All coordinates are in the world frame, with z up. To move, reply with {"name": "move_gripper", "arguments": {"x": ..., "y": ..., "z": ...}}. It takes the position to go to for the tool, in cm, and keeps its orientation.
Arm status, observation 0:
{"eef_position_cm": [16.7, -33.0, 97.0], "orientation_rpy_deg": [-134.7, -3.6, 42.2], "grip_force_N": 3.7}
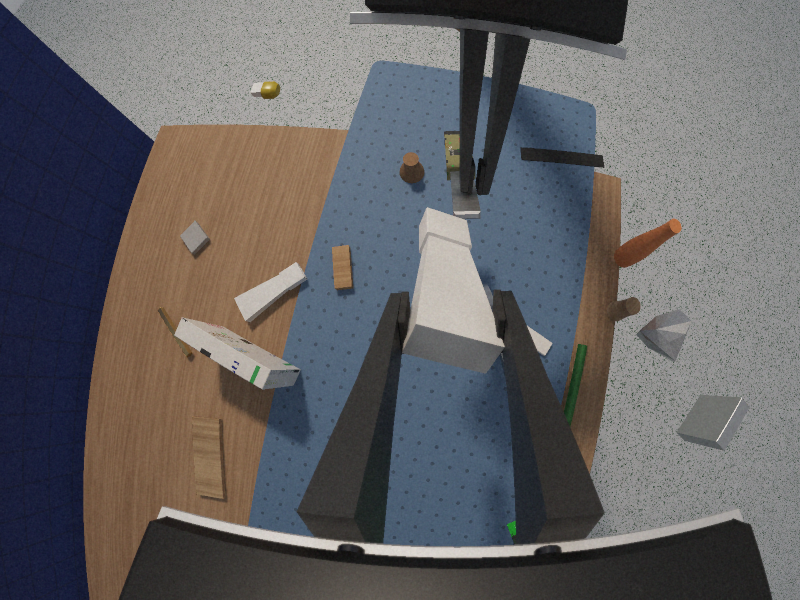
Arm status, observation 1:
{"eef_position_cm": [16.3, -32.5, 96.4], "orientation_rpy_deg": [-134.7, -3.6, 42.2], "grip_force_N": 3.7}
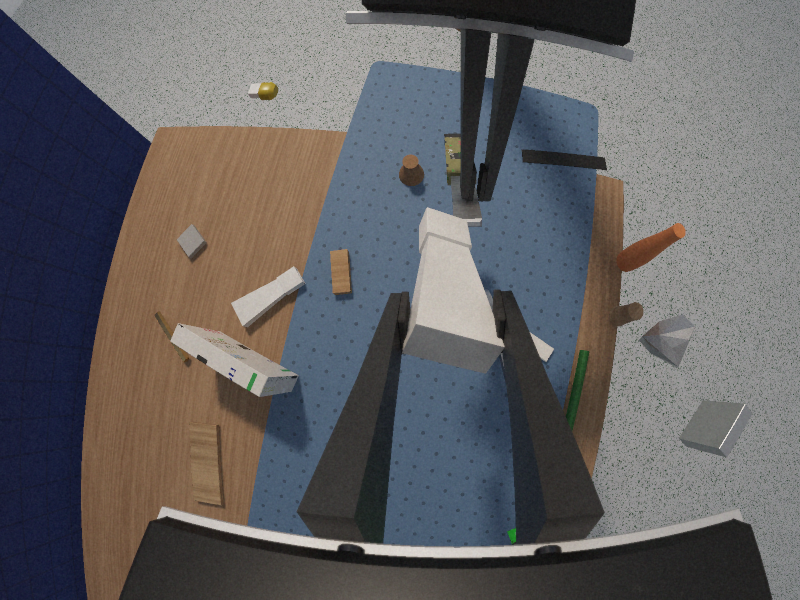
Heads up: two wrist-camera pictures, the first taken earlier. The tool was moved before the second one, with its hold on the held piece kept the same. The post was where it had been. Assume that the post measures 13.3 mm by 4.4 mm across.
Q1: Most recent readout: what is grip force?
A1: 3.7 N
